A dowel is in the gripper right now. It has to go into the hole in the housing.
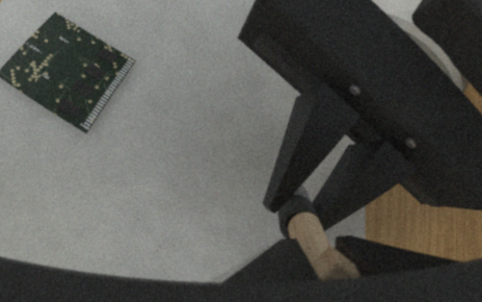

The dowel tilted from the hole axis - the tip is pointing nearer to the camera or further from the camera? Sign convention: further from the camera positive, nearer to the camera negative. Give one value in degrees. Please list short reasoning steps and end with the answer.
Tip at x=303, y=225
30 mm back along its center line: x=318, y=270
If it were straight, that would be at x=316, y=270
The difference has a component of 0.5 px further from the camera
At about 3.3 px/mm, that's 0.5 / 3.3 = 0.2 mm
Its back end leans asin(0.2 / 30) = 0° that way
So: 0
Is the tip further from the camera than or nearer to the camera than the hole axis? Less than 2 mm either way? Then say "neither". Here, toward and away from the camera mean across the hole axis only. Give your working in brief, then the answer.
Tip at x=303, y=225, hole at x=299, y=224
Gap along the axis ≈ 24.2 mm
Pushed straight in, it lands at x=297, y=201
Its miss has a component of 22.4 px nearer to the camera
Scale that way ≈ 2.36 px/mm
Offset = 22.4 / 2.36 = 9.5 mm
So: Nearer
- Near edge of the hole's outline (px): x=295, y=212
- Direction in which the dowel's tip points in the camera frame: [-0.01, -0.03, 1.00]
